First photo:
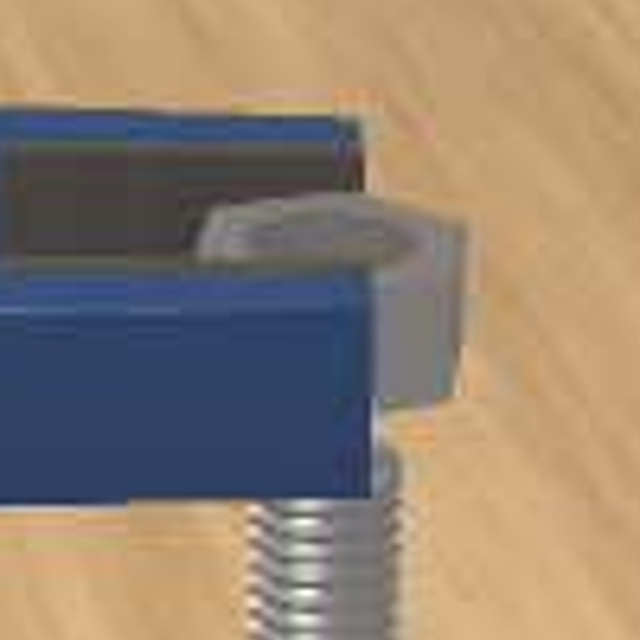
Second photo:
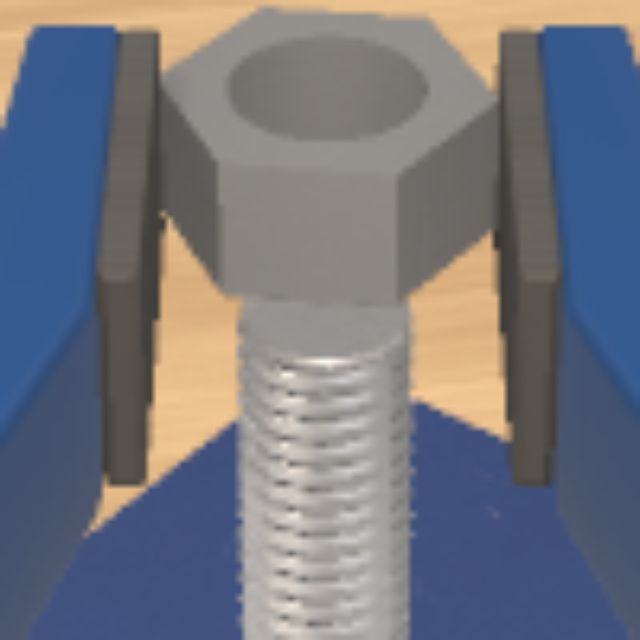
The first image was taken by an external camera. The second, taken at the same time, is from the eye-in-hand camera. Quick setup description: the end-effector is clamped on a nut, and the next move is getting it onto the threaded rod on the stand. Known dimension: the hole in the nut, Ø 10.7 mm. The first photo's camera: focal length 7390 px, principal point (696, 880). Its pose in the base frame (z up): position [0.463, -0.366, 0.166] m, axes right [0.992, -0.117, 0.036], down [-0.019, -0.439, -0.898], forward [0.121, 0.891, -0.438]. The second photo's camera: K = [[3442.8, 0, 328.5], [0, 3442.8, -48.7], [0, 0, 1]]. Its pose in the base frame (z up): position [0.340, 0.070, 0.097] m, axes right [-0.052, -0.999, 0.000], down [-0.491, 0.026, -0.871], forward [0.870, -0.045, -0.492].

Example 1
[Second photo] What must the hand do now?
It's lined up and straight, so guide it straight on.
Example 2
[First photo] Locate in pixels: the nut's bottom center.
(328, 369)
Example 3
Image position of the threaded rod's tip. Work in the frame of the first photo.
(326, 456)
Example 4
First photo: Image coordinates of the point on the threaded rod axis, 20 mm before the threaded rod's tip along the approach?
(330, 156)
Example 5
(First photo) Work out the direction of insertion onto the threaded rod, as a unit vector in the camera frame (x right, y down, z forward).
[-0.04, 0.90, 0.44]
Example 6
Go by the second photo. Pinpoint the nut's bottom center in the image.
(327, 220)
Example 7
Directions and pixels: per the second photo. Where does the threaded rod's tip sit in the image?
(325, 310)
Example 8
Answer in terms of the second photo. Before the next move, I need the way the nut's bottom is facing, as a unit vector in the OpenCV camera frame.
[0.00, 0.87, 0.49]
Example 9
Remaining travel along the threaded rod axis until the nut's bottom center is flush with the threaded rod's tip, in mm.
5.9 mm
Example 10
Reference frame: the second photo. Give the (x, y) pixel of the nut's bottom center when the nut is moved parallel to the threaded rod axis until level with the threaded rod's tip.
(327, 310)
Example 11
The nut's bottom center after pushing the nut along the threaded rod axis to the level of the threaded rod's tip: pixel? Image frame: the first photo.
(327, 457)
